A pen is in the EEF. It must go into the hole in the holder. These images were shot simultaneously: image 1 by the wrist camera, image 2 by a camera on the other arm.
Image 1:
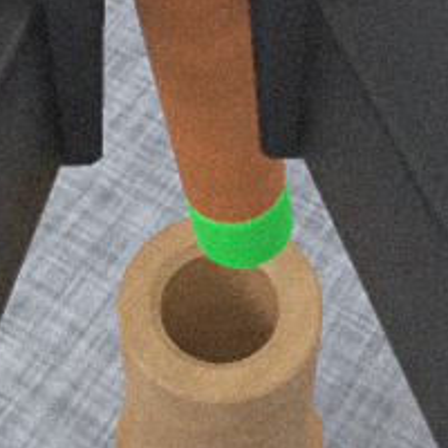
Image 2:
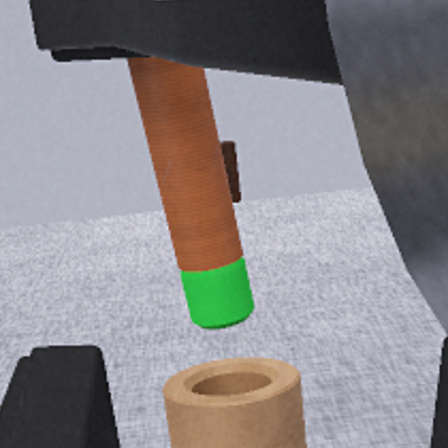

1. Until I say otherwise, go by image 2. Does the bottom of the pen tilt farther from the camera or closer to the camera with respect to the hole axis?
Farther

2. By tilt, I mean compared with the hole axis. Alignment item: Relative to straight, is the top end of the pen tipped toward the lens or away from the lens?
The top end is tipped 4.1° toward the lens.

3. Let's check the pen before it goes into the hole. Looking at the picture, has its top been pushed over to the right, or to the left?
Left

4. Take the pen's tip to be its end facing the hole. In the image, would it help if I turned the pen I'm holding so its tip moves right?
No

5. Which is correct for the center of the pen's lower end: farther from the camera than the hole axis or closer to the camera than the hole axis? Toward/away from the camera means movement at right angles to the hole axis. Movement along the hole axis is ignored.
Farther

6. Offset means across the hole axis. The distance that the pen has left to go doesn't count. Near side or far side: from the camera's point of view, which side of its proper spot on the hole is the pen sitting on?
Far side
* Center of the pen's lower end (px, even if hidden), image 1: (244, 228)
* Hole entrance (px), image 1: (219, 301)
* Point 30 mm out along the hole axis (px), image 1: (220, 126)
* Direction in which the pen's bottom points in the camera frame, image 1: [0.14, 0.68, 0.72]
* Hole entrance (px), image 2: (231, 378)
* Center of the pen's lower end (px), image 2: (224, 319)
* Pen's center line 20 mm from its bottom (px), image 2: (193, 184)
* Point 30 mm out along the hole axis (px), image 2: (205, 168)
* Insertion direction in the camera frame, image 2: [0.09, 0.90, 0.42]
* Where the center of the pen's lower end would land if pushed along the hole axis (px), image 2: (230, 369)
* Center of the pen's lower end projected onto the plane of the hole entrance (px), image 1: (243, 269)

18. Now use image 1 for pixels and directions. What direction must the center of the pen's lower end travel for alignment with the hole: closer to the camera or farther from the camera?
Closer
